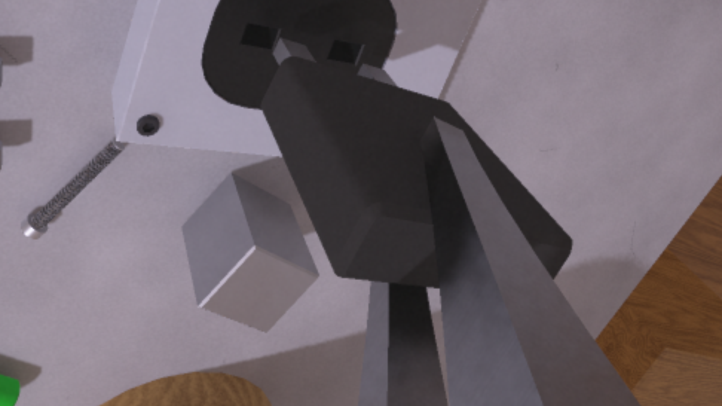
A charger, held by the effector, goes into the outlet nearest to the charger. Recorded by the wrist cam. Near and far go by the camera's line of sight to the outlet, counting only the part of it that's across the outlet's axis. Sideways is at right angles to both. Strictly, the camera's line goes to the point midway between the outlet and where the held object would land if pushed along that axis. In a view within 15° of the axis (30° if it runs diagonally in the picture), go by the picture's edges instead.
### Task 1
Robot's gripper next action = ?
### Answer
Twist the charger 7° anticlockwise, as seen from its rear end. Shift the charger 3.0 mm to the left and 3.3 mm nearer to the camera. Then guide it straight in.

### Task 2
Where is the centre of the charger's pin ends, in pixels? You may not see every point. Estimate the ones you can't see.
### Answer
[330, 61]

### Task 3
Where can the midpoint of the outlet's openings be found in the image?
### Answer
[304, 45]

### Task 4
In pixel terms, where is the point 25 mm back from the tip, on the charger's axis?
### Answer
[371, 120]

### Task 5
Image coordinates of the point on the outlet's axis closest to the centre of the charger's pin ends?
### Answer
[312, 58]

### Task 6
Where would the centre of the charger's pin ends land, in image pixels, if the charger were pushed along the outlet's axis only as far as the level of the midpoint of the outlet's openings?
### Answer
[321, 48]
